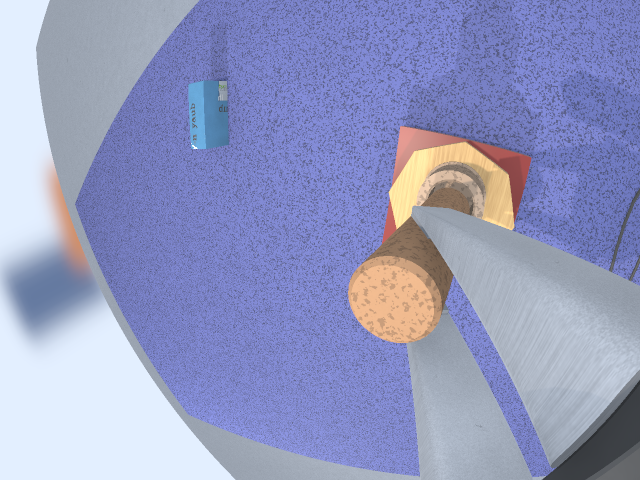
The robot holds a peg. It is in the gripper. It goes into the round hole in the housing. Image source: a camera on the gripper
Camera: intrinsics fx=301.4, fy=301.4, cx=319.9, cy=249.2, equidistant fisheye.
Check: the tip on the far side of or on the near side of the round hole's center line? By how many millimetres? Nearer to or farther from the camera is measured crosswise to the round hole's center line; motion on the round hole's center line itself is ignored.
Far side, 1.7 mm
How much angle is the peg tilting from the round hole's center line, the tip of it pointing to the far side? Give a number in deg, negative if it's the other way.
+2
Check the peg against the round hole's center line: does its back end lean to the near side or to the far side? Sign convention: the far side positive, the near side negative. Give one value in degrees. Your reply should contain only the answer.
-2
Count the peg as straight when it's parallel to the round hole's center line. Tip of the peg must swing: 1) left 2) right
1
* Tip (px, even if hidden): (448, 209)
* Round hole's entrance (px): (450, 205)
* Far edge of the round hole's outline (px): (442, 226)
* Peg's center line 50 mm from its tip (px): (437, 229)
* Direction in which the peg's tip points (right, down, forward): [0.50, -0.34, 0.80]
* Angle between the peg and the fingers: 30°
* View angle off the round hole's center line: 15°
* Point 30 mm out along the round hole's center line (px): (445, 217)
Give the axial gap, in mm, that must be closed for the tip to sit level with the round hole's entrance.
Can't tell exactly at this size: about 0 to 17 mm. A closer look would settle it.
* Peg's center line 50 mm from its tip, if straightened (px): (439, 232)
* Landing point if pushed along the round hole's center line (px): (449, 207)
